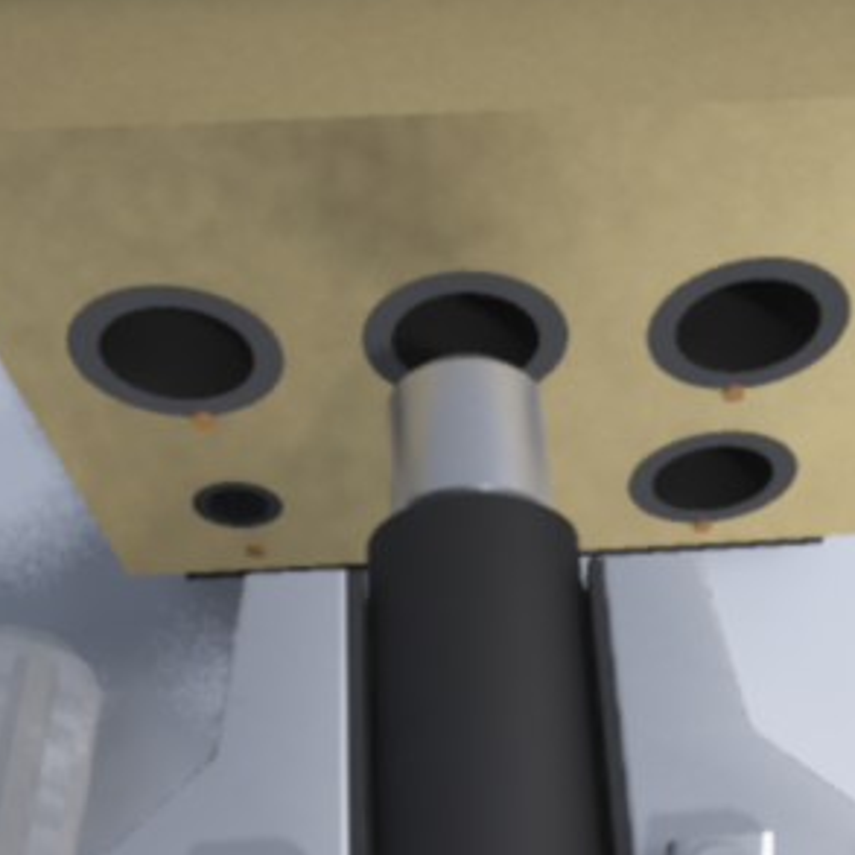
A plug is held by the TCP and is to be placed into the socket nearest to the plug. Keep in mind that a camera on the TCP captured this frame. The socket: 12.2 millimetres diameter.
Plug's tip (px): (464, 388)
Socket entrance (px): (466, 341)
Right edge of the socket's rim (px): (540, 338)
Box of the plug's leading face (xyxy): [409, 354, 518, 420]
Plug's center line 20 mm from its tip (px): (478, 625)
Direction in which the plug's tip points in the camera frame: [-0.08, -0.92, 0.39]
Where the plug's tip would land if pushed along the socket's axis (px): (459, 298)
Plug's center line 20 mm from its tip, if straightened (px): (478, 625)
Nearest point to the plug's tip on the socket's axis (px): (471, 428)
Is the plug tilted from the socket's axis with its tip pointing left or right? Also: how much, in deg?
0°
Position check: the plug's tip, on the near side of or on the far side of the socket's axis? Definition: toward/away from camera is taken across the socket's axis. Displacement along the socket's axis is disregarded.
Near side
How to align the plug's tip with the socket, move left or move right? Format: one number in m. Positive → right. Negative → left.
0.0003
